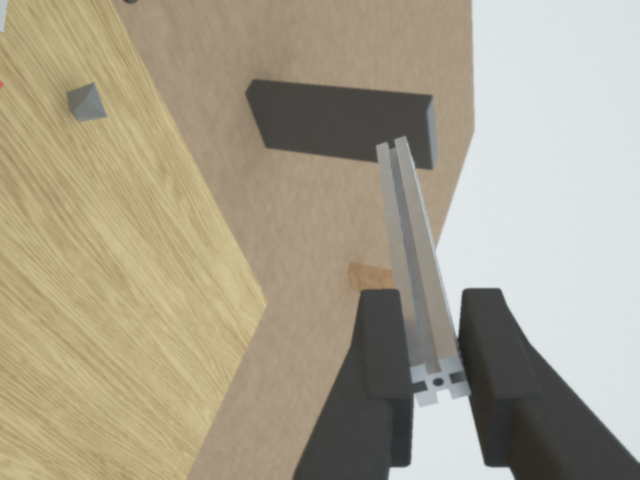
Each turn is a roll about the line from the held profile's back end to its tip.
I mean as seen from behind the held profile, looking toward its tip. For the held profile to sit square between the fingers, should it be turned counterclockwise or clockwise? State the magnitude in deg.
18 degrees clockwise
